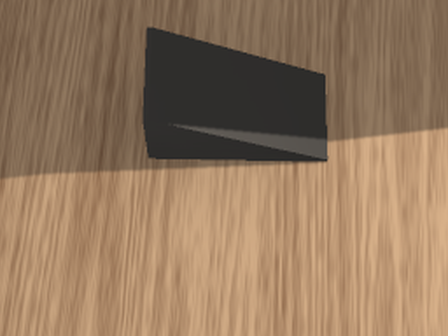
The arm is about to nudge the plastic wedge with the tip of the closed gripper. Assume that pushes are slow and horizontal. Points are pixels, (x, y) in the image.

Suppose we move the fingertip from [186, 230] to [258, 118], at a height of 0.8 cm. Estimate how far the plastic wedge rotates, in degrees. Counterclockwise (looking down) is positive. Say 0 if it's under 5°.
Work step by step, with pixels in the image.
In the image, it goes mostly up.
The center of mass is at [212, 103]. Projected to the push's height, it's at [212, 110].
The push's line passes right of the center of mass.
Pushing up, right of the center of mass, turns it counterclockwise.
Answer: 31
